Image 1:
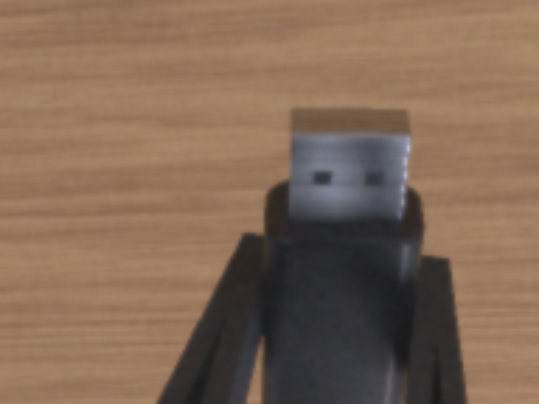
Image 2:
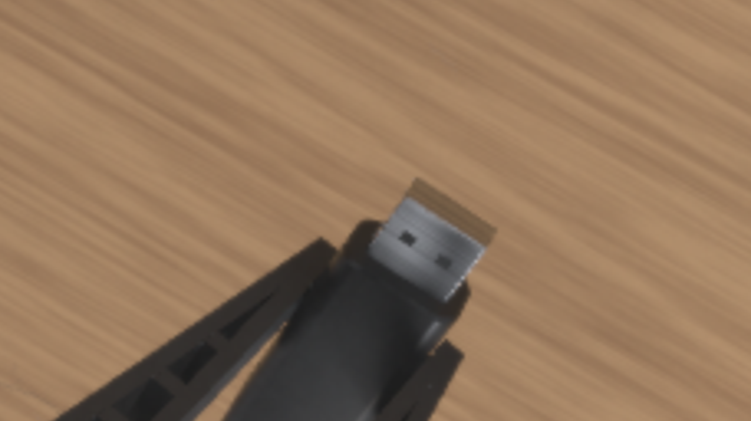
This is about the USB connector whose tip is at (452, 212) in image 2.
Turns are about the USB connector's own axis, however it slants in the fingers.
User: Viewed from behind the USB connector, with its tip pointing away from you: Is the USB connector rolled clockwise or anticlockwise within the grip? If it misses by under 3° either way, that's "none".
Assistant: Clockwise

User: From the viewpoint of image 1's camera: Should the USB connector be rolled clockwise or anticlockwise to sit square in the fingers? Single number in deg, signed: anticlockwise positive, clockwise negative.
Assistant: -9
